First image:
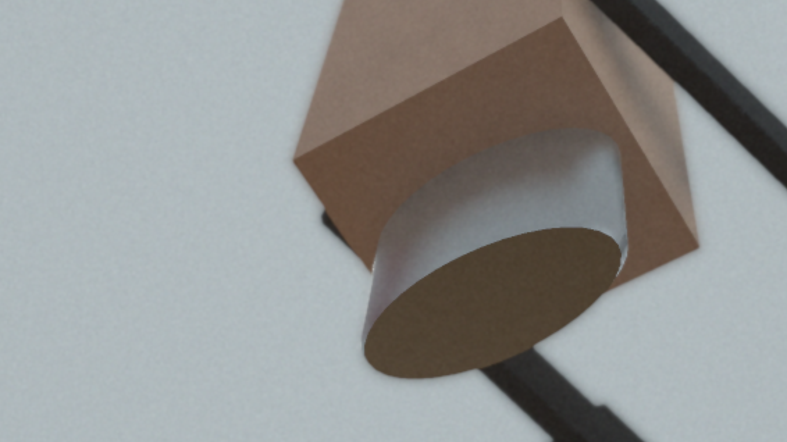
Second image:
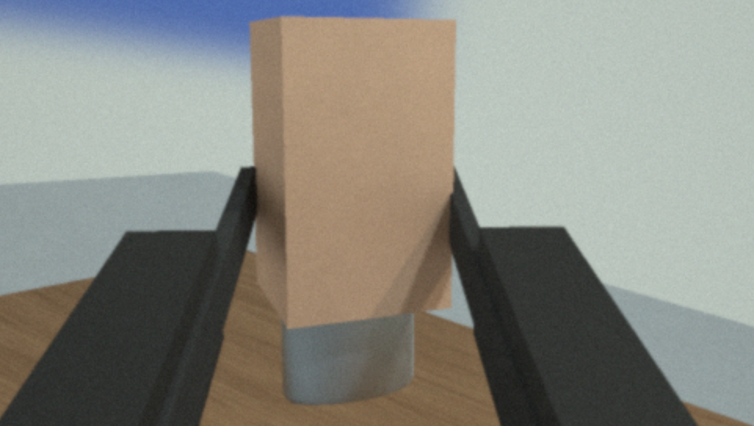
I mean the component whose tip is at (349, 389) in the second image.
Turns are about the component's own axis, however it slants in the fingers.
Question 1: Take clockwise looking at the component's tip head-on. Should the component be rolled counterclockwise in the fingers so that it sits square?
Yes
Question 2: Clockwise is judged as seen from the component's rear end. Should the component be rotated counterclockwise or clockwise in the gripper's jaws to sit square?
Clockwise
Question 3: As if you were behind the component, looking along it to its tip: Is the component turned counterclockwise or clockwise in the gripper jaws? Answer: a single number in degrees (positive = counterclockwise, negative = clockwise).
17
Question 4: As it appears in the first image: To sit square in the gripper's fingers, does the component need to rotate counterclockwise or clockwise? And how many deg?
17° counterclockwise
